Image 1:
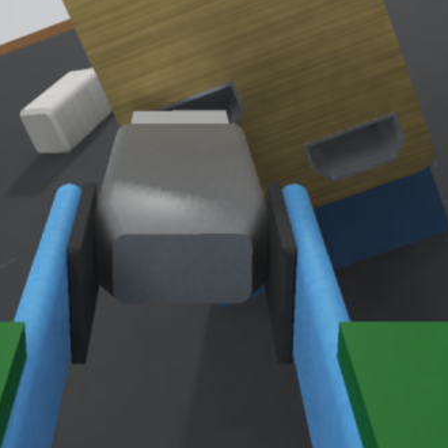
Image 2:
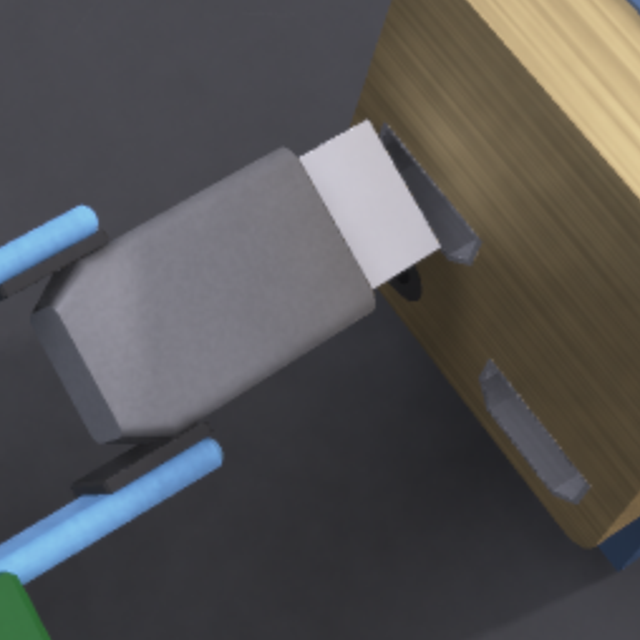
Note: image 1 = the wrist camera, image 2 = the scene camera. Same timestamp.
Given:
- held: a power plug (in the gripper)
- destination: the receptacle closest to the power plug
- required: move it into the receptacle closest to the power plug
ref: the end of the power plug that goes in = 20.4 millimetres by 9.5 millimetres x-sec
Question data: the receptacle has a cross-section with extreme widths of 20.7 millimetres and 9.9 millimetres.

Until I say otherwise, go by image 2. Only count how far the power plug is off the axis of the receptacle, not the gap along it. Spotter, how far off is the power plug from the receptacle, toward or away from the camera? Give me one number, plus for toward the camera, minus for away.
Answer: -0.9 mm
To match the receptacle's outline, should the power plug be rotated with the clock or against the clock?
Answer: against
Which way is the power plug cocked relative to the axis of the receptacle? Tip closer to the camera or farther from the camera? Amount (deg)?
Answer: farther, 8°
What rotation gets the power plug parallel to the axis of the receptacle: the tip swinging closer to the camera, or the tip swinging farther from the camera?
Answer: closer
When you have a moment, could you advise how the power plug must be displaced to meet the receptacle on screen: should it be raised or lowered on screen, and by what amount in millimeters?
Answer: Lowered, 3.7 mm
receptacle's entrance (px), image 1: [196, 119]
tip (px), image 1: [179, 131]
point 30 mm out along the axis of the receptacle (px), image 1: [199, 193]
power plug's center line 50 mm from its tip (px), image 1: [182, 247]
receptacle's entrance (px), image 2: [424, 200]
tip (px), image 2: [388, 189]
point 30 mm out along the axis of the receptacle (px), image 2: [251, 298]
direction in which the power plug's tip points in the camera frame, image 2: [0.79, -0.38, 0.48]
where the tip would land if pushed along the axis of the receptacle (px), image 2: [408, 178]
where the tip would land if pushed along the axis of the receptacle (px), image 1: [179, 124]
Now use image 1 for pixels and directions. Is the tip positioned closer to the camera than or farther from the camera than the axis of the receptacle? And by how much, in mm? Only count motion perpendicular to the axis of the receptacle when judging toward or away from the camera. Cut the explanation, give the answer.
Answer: farther, 1.0 mm
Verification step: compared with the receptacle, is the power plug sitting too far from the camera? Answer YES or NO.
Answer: YES
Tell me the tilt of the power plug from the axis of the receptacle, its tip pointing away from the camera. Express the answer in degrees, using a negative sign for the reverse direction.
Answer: +8
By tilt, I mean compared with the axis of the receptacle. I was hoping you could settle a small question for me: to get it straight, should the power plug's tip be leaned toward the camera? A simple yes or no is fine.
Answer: Yes
